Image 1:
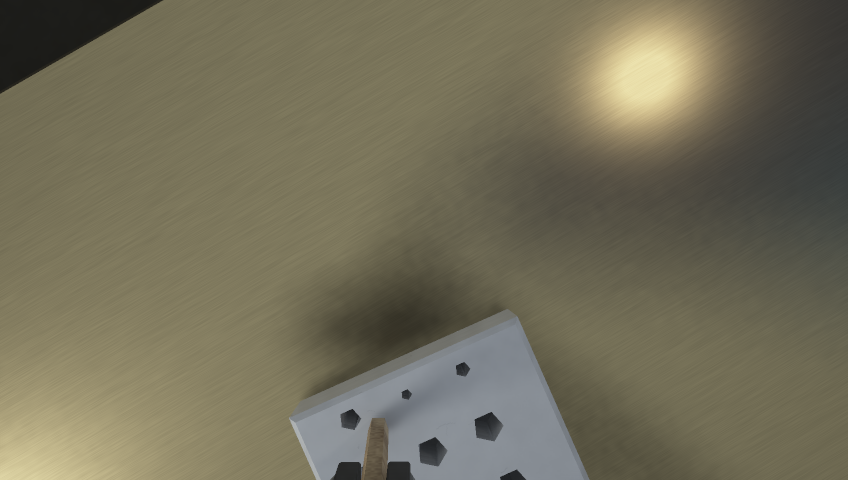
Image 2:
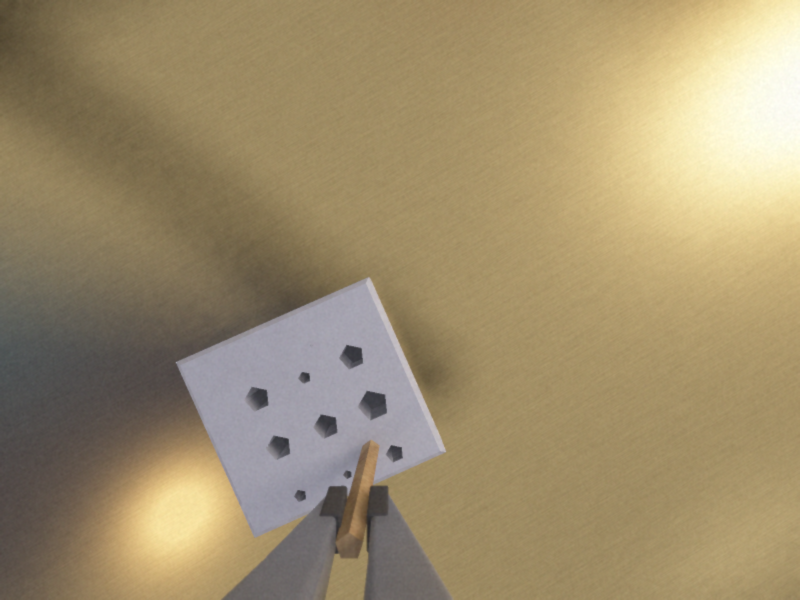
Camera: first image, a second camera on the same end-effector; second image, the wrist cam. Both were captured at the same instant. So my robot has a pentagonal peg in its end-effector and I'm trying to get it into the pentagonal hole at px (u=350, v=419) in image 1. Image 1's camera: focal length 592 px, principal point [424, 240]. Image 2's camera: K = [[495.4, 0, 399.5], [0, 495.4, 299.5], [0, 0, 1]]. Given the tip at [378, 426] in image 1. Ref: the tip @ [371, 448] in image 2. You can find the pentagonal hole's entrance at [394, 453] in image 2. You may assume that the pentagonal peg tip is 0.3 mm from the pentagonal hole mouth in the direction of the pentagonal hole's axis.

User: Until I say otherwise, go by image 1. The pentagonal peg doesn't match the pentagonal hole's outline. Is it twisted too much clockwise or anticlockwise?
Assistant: clockwise

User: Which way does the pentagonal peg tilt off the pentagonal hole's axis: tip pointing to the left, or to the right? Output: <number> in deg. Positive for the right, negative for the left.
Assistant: -1.5

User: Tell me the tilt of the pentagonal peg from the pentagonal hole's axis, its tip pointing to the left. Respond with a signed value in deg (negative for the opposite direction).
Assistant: +1.5
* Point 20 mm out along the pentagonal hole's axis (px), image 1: [343, 440]
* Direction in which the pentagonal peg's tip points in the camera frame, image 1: [-0.05, 0.01, 1.00]
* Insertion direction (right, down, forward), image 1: [-0.02, 0.00, 1.00]
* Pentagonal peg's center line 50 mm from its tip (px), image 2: [359, 501]
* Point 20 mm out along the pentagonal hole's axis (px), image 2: [395, 470]
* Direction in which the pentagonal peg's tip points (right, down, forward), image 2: [0.01, -0.02, 1.00]
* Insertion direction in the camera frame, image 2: [-0.02, 0.00, 1.00]
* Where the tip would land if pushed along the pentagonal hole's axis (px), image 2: [371, 448]
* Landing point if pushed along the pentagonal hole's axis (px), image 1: [378, 426]

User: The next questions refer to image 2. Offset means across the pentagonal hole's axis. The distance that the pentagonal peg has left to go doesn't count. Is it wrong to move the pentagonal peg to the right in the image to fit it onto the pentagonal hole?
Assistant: No

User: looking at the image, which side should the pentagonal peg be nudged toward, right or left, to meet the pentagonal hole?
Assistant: right

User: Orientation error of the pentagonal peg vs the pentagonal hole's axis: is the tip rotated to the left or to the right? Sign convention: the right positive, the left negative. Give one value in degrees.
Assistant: +1.7

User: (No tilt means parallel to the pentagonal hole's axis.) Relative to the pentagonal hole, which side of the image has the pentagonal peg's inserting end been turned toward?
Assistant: Right
